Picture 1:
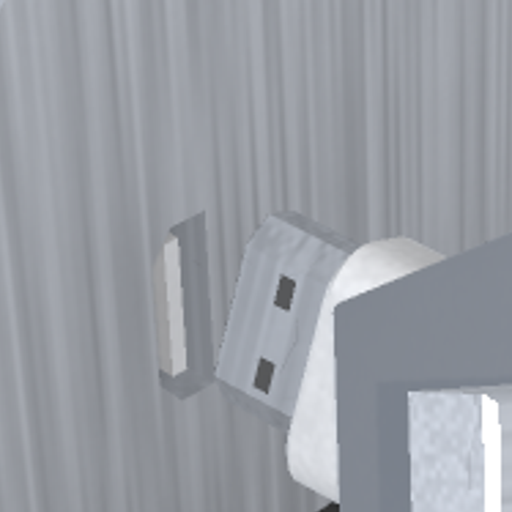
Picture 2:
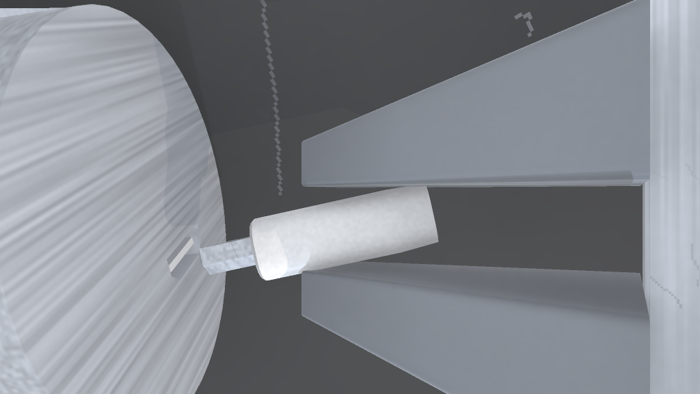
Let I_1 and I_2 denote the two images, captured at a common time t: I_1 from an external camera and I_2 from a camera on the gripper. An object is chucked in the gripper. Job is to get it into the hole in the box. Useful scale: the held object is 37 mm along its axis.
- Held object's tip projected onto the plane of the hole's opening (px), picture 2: (178, 261)
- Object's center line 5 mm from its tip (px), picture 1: (302, 334)
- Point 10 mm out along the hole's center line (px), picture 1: (280, 369)
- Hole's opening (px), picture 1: (183, 312)
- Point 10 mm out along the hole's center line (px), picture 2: (240, 247)
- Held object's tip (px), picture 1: (247, 305)
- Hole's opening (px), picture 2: (186, 253)
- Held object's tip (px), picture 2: (216, 257)
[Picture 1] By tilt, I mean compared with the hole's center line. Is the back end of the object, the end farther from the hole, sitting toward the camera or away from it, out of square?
Away from it
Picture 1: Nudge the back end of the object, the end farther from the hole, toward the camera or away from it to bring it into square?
Toward the camera
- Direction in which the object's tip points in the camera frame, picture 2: [-0.97, 0.21, 0.08]
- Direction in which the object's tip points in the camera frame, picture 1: [-0.80, -0.45, 0.39]
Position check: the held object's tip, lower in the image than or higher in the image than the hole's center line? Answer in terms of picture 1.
Higher
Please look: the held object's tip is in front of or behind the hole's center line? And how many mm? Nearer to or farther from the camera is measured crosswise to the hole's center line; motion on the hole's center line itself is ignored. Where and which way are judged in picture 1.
In front, 2 mm
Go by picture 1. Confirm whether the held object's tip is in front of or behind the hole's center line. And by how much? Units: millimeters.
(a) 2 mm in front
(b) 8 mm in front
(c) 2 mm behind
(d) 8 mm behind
a
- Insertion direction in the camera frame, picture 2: [-0.99, 0.11, 0.09]
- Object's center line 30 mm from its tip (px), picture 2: (387, 220)
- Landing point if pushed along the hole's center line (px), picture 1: (182, 268)
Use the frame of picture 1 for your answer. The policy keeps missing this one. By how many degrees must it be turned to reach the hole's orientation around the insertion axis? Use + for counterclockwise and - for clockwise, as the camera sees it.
20.9°
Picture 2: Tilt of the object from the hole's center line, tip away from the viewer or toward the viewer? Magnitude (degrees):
Toward, 0.2°
